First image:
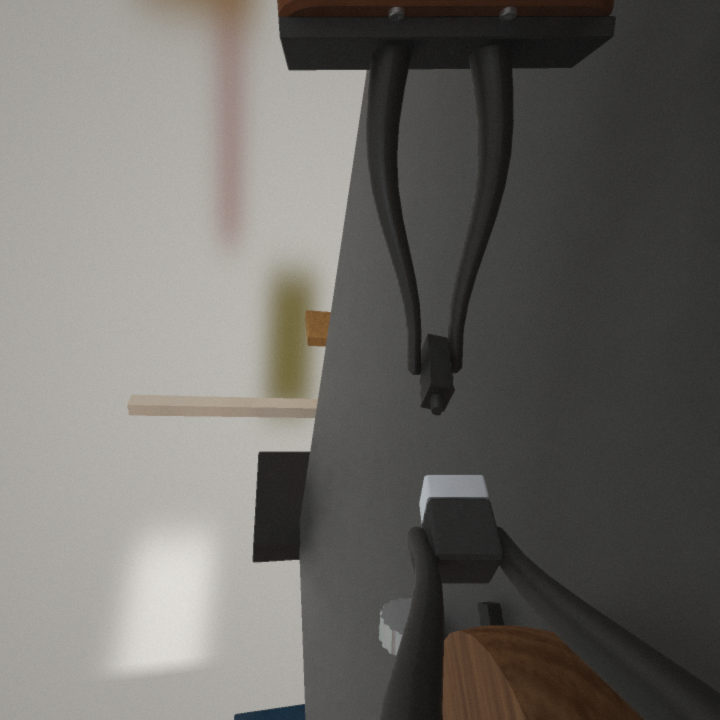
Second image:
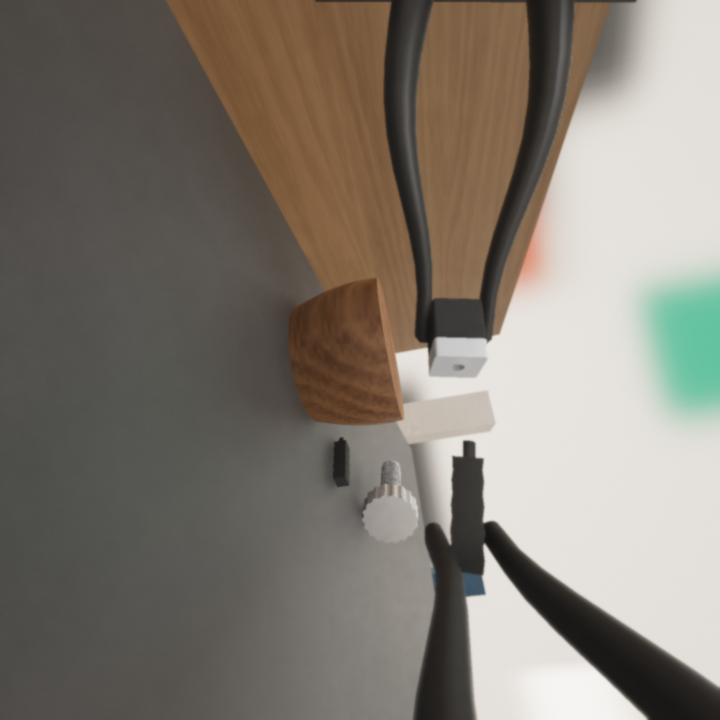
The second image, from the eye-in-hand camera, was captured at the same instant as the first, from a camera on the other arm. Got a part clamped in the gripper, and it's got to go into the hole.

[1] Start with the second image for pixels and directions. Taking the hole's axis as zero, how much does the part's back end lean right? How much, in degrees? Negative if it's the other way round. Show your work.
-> Tip at x=467, y=442
30 mm back along its center line: x=466, y=547
If it were straight, that would be at x=475, y=547
The difference has a component of 9.1 px left
At about 3.69 px/mm, that's 9.1 / 3.69 = 2.5 mm
Its back end leans asin(2.5 / 30) = 5° that way, so its tip points right
=> -5
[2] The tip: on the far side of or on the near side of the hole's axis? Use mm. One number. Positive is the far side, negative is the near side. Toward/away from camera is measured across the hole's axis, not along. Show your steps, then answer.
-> The second image: tip at x=467, y=442, hole at x=456, y=367
The first image: tip at x=438, y=411, hole at x=450, y=491
Let g be the gap along the axis, d the offset away from the second image's camera, and s the offset to the right in the second image
s ≈ 1.6 mm
In the second image it looks 23.4 mm out along the axis: 0.91 g + 0.41 d = 23.4
In the first image it looks 27.1 mm out along the axis: 0.87 g - 0.44 d + 0.23 s = 27.1
Solving: g = 28.1 mm, d = -5.2 mm
=> -5.2
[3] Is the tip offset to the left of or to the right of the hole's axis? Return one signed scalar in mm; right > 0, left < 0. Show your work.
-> Tip at x=467, y=442, hole at x=456, y=367
Gap along the axis ≈ 28.1 mm
Pushed straight in, it lands at x=461, y=361
Its miss has a component of 4.8 px right
Scale that way ≈ 2.95 px/mm
Offset = 4.8 / 2.95 = 1.6 mm
=> 1.6
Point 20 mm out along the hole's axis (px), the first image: x=440, y=439
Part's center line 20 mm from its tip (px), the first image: x=435, y=372
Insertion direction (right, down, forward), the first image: [0.00, 0.66, -0.75]
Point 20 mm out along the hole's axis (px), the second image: x=460, y=422
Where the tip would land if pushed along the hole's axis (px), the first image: x=451, y=481
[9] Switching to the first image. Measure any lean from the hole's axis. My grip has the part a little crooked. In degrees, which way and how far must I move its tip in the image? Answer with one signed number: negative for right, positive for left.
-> -5°
